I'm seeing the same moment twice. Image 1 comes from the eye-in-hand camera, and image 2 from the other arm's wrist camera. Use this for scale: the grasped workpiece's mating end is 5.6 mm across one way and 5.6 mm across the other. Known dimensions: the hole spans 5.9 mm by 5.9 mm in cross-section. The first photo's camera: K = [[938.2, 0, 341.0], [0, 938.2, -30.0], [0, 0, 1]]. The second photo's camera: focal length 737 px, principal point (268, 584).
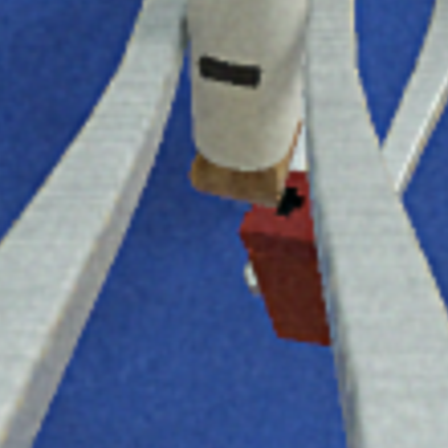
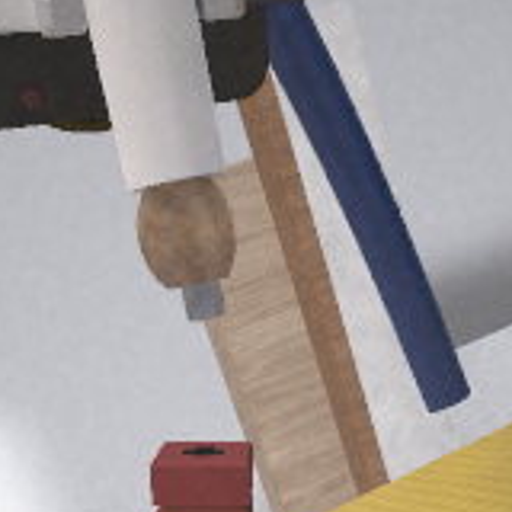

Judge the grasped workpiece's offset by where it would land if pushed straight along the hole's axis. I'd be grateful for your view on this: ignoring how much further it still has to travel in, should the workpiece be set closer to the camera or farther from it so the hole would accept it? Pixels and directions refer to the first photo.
farther
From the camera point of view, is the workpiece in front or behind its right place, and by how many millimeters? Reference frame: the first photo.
In front, 8.9 mm
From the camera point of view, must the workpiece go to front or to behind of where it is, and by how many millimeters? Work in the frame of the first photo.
To behind, 8.9 mm
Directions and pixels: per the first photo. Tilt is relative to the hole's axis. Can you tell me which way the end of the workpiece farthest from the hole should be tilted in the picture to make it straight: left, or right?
Left
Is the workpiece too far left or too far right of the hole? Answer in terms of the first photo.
left
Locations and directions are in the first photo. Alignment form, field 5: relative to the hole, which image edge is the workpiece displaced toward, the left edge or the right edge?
Left edge
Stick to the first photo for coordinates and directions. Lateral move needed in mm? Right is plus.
5.6 mm
